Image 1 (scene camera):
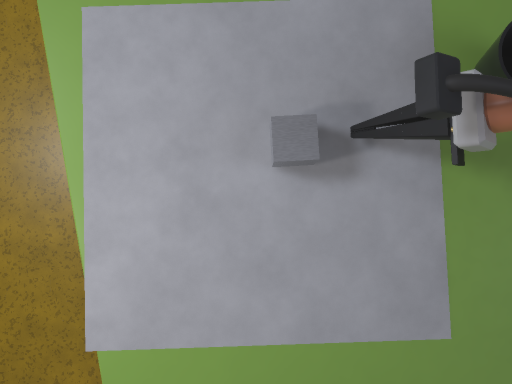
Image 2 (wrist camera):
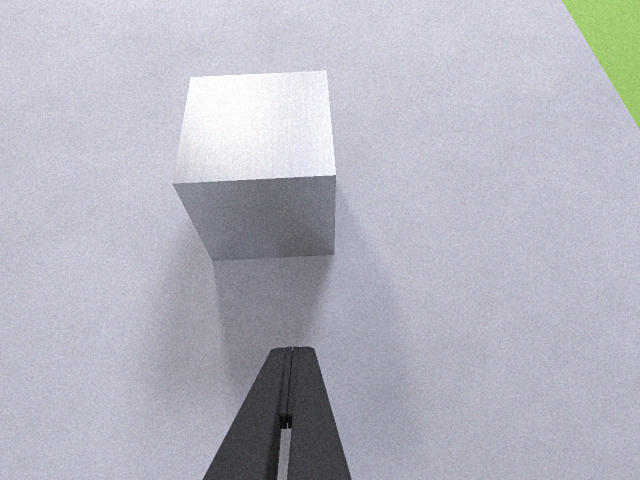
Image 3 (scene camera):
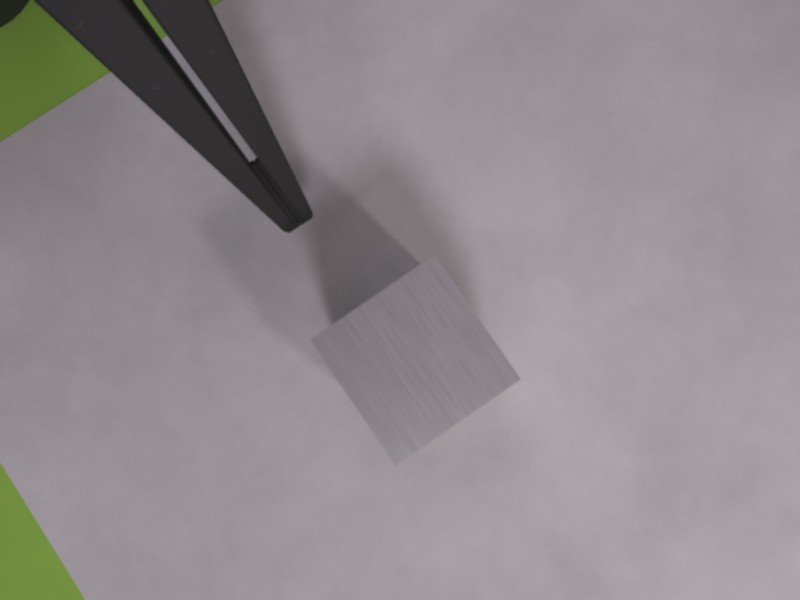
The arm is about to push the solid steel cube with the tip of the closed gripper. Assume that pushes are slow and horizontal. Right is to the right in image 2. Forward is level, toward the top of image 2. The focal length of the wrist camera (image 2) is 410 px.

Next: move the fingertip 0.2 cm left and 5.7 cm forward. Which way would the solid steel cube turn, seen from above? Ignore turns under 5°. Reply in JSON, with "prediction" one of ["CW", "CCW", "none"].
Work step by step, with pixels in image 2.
The push goes from (293, 352) to (292, 206).
In image 2, it goes mostly up.
The center of mass is at (266, 170). Projected to the push's height, it's at (269, 185).
The push's line passes right of the center of mass.
Pushing up, right of the center of mass, turns it counterclockwise.
Answer: {"prediction": "CCW"}
